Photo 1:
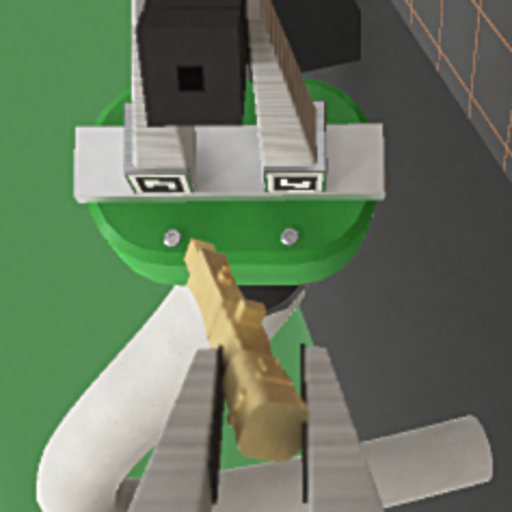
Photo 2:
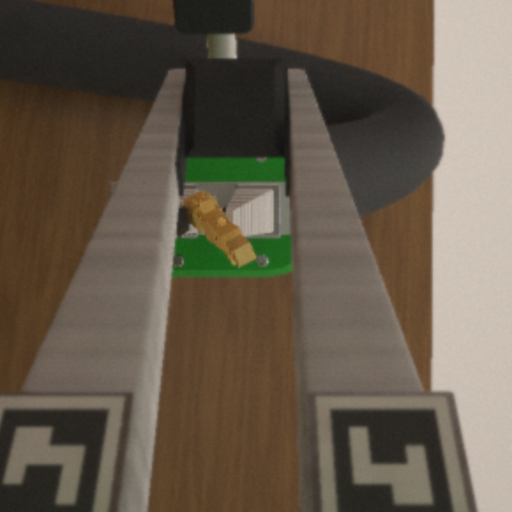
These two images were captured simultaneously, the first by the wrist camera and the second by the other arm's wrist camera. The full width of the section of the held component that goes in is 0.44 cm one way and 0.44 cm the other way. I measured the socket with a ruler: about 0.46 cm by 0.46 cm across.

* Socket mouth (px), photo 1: (190, 79)
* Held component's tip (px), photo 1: (198, 251)
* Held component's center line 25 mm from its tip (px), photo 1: (224, 312)
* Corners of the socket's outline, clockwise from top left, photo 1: (176, 66), (202, 65), (204, 91), (178, 92)
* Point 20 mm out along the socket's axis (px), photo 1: (180, 127)
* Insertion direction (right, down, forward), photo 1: [-0.01, -0.67, 0.75]
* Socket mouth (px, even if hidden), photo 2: (241, 118)
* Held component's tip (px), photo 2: (244, 254)
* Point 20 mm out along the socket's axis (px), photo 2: (243, 122)
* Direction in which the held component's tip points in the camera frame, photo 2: [0.26, 0.04, -0.97]
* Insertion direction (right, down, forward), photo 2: [0.00, -0.07, -1.00]
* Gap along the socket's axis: 6.5 mm
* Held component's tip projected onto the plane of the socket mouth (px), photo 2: (243, 258)
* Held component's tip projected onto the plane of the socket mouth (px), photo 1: (200, 233)
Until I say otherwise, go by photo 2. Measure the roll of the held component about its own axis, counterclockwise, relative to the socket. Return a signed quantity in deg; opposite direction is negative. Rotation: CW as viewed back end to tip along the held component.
-24
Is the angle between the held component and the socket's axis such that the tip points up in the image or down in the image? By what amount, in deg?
6° down
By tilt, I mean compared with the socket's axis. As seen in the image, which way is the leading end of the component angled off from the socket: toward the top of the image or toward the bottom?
bottom
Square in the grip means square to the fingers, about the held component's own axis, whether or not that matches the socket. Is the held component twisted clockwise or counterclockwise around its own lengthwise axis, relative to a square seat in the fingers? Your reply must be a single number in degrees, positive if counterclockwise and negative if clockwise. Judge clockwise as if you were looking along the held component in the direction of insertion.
-23
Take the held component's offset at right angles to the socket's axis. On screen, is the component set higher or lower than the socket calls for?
lower
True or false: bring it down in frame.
False
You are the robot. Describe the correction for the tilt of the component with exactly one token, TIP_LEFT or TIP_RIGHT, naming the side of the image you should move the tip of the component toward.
TIP_LEFT
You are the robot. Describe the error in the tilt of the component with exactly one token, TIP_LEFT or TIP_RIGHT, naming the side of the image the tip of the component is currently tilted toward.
TIP_RIGHT
